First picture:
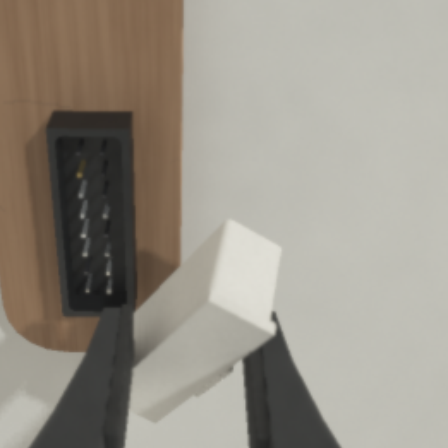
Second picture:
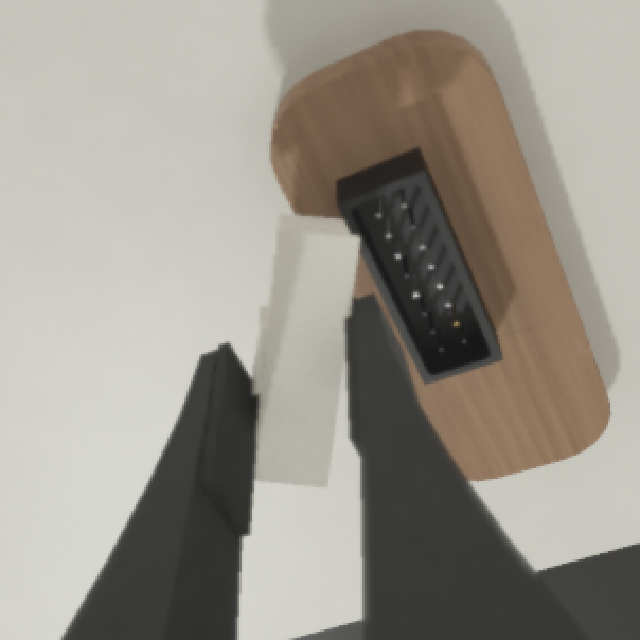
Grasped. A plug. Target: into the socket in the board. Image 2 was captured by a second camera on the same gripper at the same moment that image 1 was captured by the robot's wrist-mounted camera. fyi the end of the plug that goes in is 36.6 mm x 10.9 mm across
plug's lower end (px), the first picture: (199,285)
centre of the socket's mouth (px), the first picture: (93,230)
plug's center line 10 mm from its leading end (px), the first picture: (188,330)
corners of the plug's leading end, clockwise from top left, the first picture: (228,216), (284,247), (176,342), (128,317)
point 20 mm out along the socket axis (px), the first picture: (79,292)
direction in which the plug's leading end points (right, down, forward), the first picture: [0.21, -0.74, 0.64]
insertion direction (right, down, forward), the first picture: [0.04, -0.54, 0.84]
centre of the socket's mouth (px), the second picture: (424,286)
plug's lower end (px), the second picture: (299,328)
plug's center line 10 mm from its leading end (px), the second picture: (301,347)
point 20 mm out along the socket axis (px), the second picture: (436,361)
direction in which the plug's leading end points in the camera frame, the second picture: [0.04, -0.31, 0.95]
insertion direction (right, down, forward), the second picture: [0.08, -0.61, 0.79]
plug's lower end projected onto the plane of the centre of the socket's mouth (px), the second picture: (299,298)
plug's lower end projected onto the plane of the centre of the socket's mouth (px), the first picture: (199,260)

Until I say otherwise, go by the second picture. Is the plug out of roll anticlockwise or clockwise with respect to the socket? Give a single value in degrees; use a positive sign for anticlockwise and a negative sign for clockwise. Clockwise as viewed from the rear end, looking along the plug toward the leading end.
-31

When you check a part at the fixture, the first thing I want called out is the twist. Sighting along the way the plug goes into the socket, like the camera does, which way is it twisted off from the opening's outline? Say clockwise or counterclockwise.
clockwise

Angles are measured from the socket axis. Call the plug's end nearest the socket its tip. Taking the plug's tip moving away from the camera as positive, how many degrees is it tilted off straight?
19°

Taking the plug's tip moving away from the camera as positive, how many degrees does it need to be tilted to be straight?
-19°

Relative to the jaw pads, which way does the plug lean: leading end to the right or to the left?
left

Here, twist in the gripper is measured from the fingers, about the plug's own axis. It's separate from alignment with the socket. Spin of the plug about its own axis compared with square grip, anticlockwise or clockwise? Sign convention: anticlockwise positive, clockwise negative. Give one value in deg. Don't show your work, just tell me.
-29

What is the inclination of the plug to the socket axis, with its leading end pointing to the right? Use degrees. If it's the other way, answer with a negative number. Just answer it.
-5

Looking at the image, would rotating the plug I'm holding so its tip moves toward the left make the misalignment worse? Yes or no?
Yes

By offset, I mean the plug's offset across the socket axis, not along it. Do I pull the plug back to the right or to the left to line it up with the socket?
right

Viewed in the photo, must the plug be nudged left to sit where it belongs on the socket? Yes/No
No

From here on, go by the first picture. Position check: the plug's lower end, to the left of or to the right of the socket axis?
right

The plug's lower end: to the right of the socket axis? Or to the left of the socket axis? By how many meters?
0.020 m right

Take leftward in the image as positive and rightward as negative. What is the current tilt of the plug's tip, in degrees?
-9°

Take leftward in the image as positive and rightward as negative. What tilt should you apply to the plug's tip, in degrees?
9°
